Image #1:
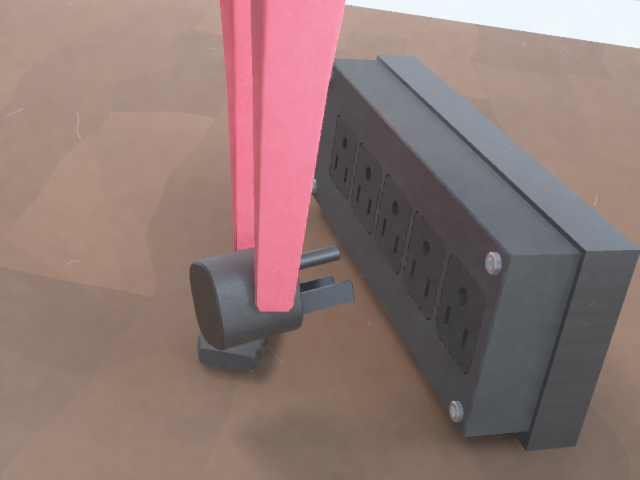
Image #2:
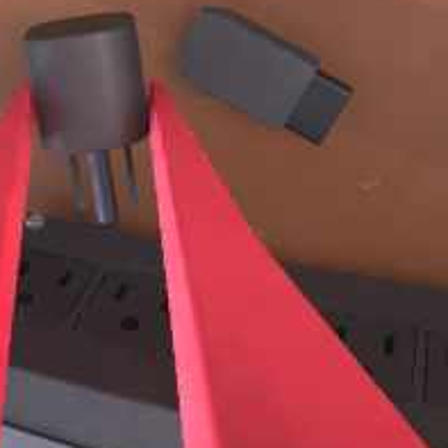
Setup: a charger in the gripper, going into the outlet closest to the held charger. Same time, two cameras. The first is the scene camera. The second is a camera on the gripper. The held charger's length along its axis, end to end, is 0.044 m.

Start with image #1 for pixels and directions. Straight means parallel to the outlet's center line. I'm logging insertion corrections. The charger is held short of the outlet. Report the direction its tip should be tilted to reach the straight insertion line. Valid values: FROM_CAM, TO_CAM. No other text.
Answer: TO_CAM

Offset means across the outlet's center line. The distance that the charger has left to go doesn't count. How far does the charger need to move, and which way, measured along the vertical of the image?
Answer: 1 mm toward the top

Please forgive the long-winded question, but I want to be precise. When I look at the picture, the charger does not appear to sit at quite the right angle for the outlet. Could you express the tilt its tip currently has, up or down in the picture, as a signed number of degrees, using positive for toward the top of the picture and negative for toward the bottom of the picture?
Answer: +11.5°

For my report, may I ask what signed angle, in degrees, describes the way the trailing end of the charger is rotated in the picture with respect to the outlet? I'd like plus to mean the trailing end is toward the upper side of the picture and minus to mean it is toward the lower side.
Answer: -11.5°

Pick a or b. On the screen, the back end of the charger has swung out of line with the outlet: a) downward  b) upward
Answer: a

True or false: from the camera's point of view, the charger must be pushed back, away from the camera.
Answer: True

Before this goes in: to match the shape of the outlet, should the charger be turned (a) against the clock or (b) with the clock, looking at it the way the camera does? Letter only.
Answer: b

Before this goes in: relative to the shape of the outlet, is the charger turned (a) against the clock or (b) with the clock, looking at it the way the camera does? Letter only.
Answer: a

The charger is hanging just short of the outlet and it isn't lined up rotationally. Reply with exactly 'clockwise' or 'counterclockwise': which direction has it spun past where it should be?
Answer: counterclockwise
